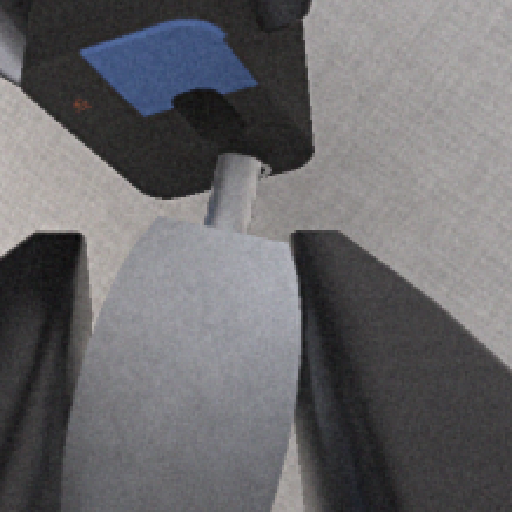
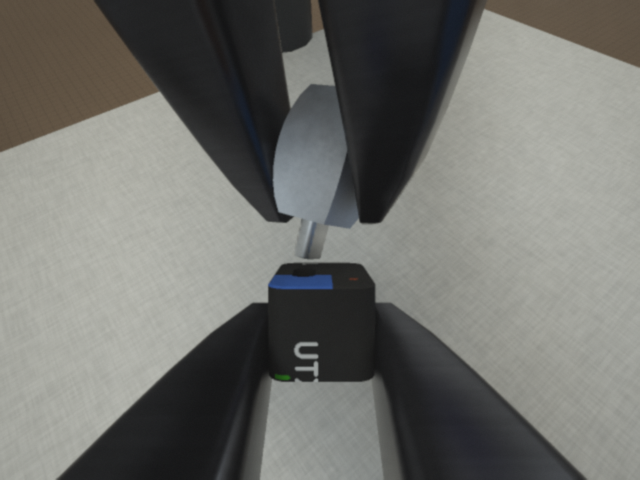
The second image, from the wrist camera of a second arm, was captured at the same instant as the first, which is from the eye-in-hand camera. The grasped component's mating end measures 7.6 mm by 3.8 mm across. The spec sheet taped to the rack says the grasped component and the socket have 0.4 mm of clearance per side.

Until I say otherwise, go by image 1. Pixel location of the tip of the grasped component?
(239, 170)

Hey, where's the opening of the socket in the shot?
(210, 115)

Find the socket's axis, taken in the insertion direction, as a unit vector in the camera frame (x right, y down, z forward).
[0.00, -0.81, 0.58]

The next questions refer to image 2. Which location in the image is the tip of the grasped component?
(306, 256)

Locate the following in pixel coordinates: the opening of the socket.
(304, 272)

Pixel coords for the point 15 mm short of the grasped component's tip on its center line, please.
(324, 187)

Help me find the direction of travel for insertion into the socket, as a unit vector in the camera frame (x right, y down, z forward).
[0.00, 1.00, 0.08]

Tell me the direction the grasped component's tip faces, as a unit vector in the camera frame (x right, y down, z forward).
[-0.25, 0.97, 0.06]

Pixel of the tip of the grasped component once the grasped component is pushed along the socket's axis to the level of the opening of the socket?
(306, 267)

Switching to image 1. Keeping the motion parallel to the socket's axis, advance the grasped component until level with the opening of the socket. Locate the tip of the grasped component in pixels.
(238, 149)

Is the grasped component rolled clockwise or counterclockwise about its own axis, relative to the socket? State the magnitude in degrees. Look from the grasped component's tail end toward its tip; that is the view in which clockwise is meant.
Clockwise, 28°

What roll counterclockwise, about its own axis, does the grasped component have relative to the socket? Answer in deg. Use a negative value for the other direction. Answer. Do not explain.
-28

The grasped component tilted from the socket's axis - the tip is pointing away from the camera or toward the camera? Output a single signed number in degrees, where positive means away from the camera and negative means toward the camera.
-7

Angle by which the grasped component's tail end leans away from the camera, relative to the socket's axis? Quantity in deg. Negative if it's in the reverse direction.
7

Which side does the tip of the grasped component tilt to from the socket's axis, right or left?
Right

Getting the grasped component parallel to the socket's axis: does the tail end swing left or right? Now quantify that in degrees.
Right, 13°

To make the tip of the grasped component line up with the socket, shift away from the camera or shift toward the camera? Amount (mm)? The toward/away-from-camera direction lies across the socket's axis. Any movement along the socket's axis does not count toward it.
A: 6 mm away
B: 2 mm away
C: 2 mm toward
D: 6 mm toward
D
